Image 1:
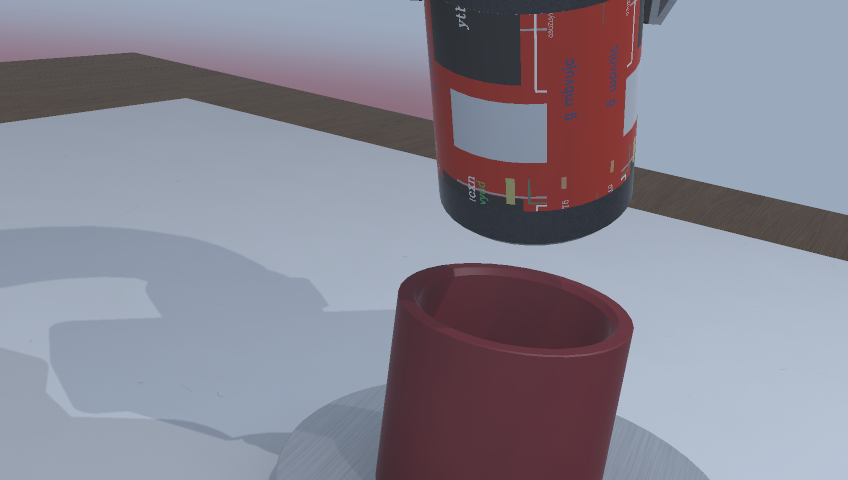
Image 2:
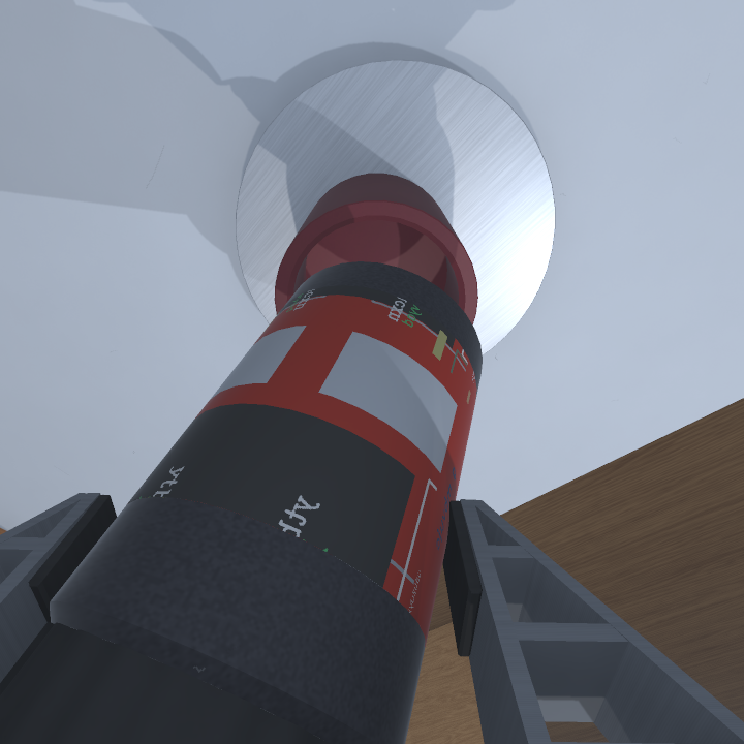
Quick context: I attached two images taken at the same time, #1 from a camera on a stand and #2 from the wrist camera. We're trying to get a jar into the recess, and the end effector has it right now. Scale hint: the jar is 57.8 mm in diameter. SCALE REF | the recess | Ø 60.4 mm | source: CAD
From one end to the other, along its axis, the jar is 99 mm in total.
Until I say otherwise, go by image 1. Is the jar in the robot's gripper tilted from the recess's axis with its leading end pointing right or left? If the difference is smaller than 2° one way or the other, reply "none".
right
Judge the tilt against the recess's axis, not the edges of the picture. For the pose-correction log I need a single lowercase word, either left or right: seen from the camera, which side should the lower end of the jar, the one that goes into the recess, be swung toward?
left
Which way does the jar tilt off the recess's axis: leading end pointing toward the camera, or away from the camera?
away
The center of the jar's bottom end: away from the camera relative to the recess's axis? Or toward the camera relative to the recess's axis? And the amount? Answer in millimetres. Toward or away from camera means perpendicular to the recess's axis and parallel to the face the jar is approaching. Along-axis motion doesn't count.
away, 2.9 mm
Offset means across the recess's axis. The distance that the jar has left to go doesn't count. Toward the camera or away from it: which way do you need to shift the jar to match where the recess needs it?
Toward
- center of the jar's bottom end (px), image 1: [535, 192]
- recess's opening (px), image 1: [515, 304]
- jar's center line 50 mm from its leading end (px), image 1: [533, 39]
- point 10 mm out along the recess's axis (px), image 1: [520, 274]
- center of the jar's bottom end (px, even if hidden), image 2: [381, 348]
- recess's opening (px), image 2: [376, 307]
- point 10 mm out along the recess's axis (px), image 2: [375, 318]
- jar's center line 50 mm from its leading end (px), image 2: [312, 496]
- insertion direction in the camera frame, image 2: [0.01, -0.52, 0.85]
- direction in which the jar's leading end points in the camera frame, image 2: [0.31, -0.66, 0.68]
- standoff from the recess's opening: 35.6 mm
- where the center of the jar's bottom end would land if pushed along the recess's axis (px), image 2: [381, 301]
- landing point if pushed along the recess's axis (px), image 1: [517, 301]
